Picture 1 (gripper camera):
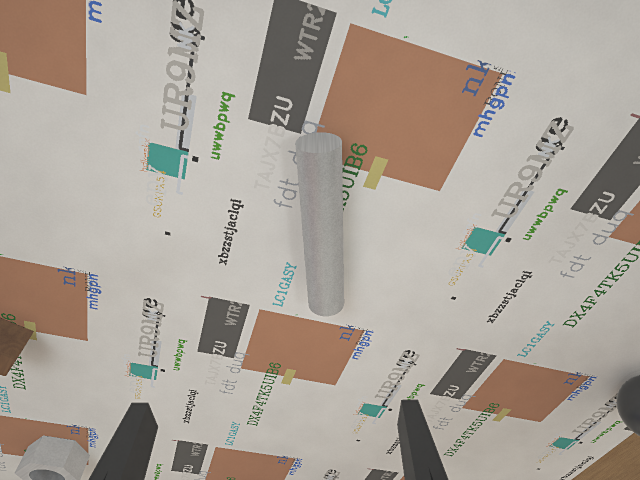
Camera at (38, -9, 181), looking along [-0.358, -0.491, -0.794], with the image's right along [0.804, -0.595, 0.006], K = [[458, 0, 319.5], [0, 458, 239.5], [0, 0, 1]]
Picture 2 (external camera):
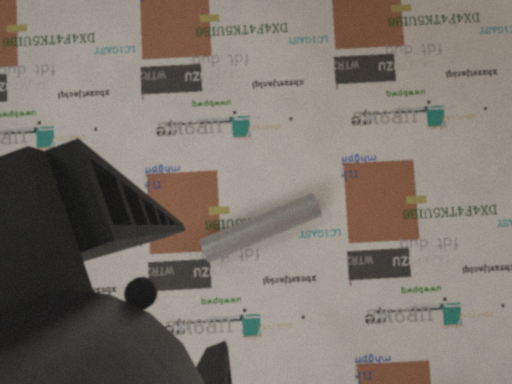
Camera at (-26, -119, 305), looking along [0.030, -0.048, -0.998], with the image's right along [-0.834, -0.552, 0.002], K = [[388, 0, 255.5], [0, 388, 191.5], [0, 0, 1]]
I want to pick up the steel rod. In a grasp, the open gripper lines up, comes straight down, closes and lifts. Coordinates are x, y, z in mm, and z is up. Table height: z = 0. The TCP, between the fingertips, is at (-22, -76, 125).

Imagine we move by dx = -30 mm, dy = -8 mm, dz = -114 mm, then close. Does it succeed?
No.

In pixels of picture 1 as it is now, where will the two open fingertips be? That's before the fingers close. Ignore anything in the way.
(195, 212) and (314, 211)

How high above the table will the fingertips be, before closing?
11 mm

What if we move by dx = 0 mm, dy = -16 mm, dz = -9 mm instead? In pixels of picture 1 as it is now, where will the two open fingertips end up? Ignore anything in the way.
(215, 410) and (428, 408)

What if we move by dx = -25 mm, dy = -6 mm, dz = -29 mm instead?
(139, 364) and (321, 362)
